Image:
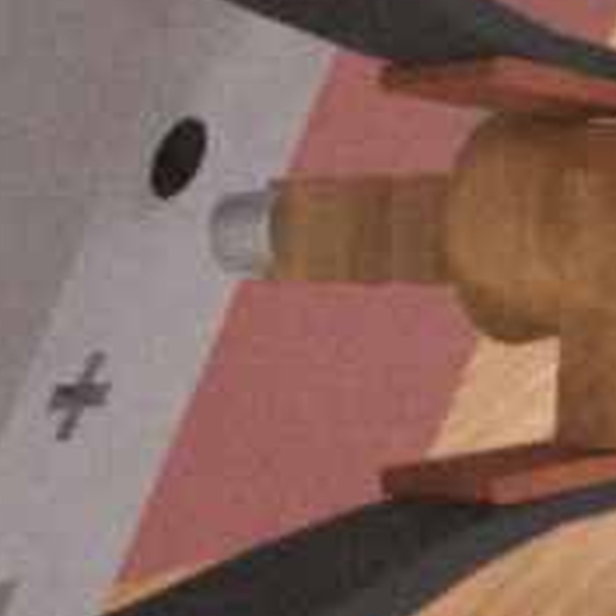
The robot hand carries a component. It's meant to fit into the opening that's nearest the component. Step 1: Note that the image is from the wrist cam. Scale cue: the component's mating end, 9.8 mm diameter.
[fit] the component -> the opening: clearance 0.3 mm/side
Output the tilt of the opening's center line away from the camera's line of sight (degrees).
60

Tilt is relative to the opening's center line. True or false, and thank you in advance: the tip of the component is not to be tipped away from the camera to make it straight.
True

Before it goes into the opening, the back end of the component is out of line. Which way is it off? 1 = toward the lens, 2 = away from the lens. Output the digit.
1

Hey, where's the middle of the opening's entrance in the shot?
(179, 158)

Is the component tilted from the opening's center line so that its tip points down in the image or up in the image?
Down

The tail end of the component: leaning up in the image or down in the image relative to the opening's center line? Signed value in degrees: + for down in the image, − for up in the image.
-19

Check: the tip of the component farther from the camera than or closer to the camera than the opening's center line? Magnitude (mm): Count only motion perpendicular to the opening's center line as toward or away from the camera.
1.1 mm closer

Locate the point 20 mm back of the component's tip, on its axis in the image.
(374, 230)

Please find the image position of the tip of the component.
(237, 233)

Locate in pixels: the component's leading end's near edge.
(207, 225)

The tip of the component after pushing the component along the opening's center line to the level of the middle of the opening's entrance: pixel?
(155, 194)
